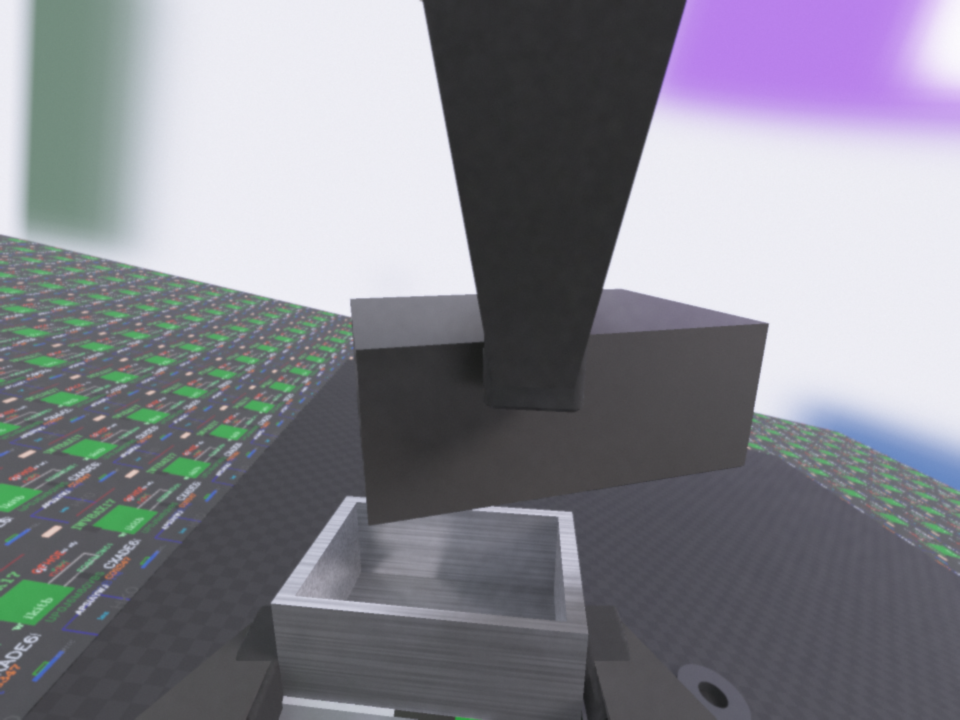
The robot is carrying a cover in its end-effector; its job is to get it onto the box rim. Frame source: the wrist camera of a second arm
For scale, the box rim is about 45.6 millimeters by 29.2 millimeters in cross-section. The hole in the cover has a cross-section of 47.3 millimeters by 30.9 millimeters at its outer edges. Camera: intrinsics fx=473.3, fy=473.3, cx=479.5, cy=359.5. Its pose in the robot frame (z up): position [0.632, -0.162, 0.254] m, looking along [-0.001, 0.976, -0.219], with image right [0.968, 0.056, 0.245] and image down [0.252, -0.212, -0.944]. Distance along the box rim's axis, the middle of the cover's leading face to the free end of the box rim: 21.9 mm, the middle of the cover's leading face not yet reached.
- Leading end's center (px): (527, 436)
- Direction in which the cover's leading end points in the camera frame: [0.00, 0.96, 0.28]
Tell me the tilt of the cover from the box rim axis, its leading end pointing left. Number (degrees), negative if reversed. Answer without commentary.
0
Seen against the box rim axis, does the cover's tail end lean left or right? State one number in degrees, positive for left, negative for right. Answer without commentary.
0
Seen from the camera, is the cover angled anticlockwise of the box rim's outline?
Yes
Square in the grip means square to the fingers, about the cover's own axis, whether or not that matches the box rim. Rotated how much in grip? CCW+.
+22°
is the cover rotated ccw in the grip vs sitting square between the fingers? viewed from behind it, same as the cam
yes
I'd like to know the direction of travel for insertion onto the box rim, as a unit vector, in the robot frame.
[0.23, 0.05, -0.97]
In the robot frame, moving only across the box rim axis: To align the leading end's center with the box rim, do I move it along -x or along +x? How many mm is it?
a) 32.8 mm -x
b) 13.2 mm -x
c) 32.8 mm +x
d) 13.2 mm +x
b
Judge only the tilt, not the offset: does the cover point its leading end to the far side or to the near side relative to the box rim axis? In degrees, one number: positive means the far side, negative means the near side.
1
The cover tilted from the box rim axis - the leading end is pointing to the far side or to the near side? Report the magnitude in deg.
Far side, 1°
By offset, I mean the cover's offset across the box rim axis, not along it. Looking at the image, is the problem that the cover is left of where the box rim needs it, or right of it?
It's right of it.
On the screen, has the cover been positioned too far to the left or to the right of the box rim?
It has been positioned too far to the right.
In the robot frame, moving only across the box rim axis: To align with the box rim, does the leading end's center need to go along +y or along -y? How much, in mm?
+y, 0.5 mm
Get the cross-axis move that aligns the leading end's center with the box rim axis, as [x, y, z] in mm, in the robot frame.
[-13.2, 0.5, -3.1]
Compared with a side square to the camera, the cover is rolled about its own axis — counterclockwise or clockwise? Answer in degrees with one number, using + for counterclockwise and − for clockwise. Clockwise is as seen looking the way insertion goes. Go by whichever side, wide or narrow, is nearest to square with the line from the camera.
22
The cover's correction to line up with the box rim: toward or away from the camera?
Away
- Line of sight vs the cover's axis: 65°
